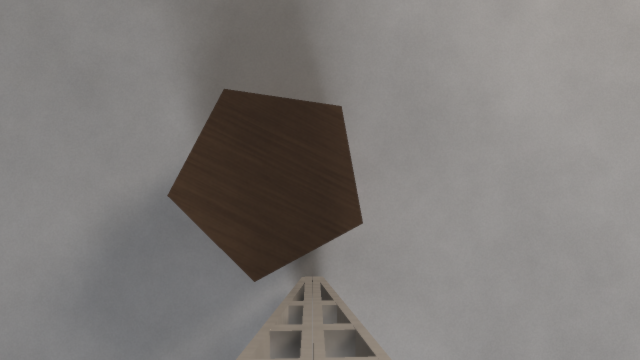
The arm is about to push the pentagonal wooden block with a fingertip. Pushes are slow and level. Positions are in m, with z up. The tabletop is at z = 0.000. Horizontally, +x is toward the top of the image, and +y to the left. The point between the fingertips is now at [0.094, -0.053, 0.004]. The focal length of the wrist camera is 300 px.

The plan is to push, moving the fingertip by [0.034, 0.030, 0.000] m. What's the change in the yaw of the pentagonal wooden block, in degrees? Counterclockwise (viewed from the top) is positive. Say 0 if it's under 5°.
-43
